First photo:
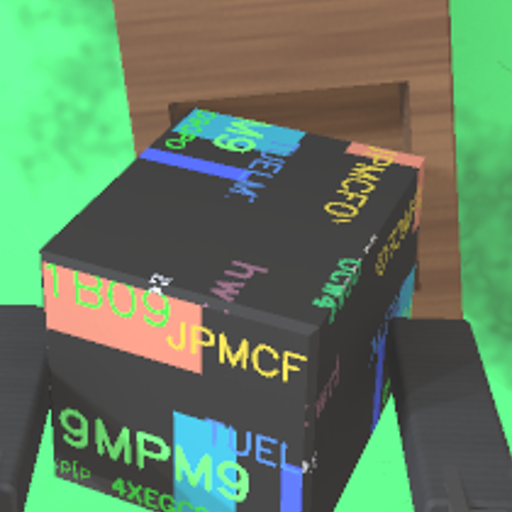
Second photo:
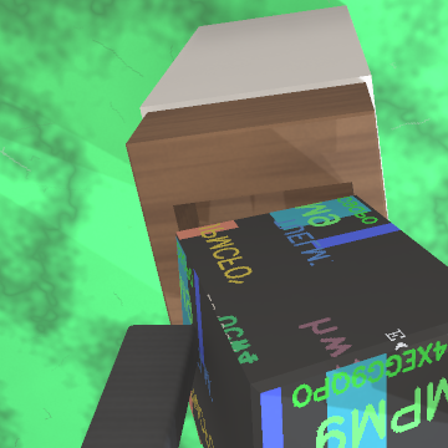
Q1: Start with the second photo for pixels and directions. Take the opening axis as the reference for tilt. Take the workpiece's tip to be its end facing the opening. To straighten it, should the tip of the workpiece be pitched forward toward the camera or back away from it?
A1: The tip should be pitched forward toward the camera.
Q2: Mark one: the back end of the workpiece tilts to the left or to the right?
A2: right
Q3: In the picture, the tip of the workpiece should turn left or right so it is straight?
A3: right
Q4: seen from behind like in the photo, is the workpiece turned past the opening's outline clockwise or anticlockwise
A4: clockwise
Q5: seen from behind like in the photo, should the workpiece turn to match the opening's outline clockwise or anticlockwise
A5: anticlockwise
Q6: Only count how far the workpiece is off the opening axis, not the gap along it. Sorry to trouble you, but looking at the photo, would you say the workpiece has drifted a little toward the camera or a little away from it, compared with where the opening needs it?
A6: toward
